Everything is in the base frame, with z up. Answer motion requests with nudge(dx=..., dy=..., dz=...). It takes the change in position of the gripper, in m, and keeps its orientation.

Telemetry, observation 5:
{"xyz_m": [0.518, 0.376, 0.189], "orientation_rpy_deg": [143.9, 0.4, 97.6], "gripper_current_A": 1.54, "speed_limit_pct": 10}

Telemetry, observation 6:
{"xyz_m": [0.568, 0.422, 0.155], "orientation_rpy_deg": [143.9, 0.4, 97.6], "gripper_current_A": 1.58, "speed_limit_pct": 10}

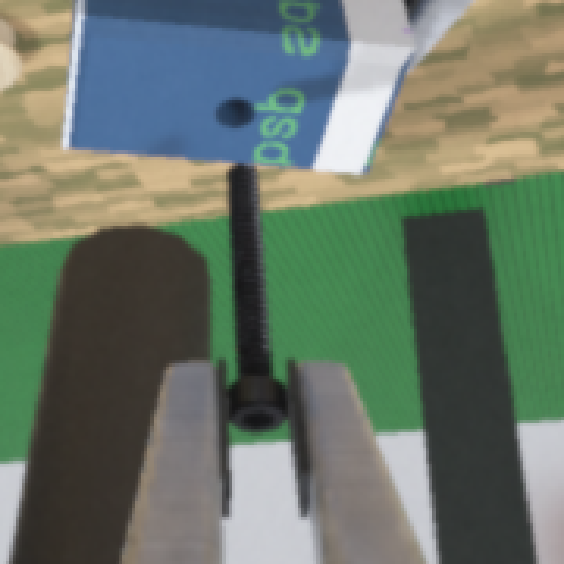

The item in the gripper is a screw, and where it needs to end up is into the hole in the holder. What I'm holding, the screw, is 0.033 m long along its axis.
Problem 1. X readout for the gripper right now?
0.568 m

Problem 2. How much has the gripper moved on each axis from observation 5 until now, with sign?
[0.050, 0.046, -0.034]
